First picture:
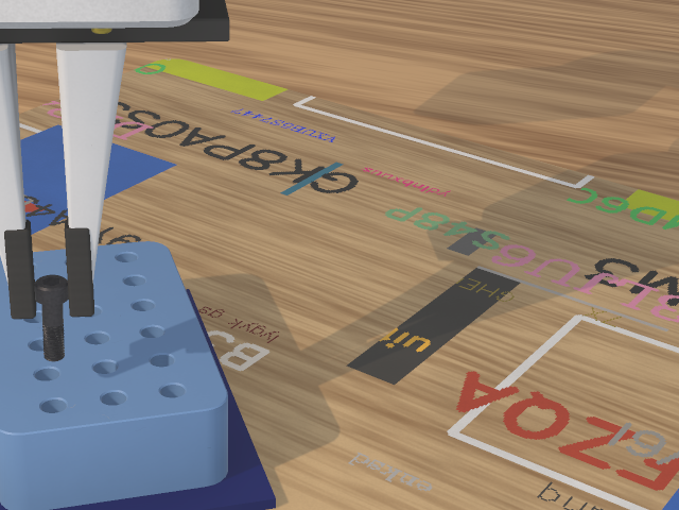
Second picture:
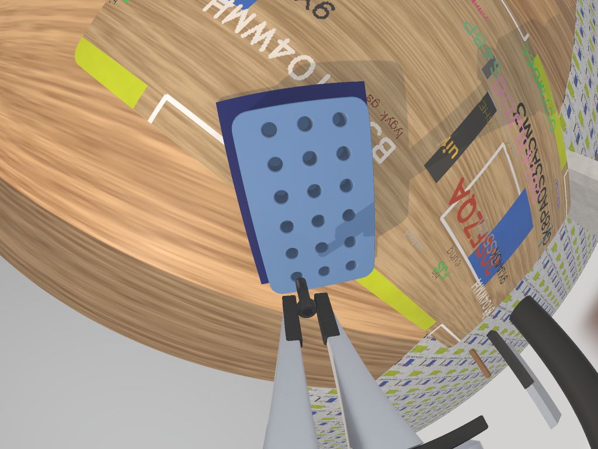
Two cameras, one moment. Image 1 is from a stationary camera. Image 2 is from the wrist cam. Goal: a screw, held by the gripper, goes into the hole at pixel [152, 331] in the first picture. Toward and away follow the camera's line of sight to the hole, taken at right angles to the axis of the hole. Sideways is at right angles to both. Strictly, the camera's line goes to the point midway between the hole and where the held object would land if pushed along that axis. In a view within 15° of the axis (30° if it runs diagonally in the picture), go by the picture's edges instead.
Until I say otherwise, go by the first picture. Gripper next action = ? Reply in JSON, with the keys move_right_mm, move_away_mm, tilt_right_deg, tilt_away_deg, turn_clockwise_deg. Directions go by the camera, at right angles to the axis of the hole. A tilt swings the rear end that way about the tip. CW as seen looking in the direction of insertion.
{"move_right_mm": 29.2, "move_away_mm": 31.8, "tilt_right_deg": -1, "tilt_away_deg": -1, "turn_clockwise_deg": 0}
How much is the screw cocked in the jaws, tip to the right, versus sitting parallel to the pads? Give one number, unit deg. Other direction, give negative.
-1
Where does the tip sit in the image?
[54, 356]
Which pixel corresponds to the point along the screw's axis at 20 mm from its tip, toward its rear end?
[51, 294]
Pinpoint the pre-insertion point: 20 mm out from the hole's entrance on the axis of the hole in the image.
[150, 275]
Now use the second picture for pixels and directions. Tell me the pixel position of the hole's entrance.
[349, 215]
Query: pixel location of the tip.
[300, 281]
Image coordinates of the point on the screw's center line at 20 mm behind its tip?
[306, 306]
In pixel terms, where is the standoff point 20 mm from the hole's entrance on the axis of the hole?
[361, 232]
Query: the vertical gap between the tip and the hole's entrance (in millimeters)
12.2 mm
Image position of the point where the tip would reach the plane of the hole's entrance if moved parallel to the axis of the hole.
[298, 268]
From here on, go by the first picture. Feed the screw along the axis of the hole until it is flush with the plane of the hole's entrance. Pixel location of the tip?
[56, 392]
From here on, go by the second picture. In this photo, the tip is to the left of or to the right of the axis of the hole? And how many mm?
Left, 38.2 mm
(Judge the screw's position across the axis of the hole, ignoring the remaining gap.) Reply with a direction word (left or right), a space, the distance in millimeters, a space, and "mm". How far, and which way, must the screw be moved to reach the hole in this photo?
right 38.2 mm
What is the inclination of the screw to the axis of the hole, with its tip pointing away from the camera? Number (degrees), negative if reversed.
0
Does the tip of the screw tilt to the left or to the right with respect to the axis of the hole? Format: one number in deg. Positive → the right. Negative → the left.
-1
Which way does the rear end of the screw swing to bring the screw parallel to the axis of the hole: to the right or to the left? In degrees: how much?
Left, 1 degree
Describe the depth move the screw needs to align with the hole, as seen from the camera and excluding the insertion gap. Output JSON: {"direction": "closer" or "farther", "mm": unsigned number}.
{"direction": "closer", "mm": 20.1}
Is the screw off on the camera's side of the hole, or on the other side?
the other side
